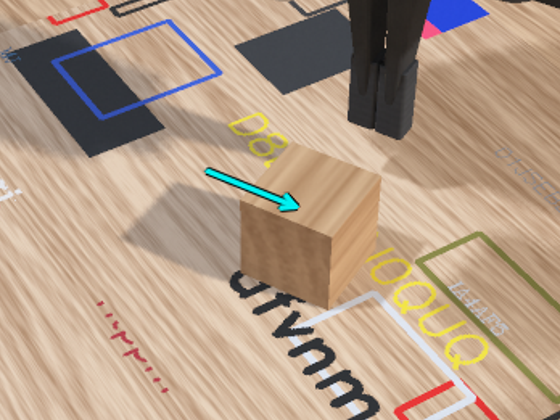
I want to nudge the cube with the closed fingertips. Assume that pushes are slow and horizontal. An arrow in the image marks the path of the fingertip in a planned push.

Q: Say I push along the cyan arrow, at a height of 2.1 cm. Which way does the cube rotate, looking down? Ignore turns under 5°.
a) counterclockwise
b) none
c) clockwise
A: b

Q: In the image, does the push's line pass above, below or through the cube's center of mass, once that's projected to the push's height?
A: Through it

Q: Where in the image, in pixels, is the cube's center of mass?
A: [309, 225]

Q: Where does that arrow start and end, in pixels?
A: From [207, 171] to [295, 206]
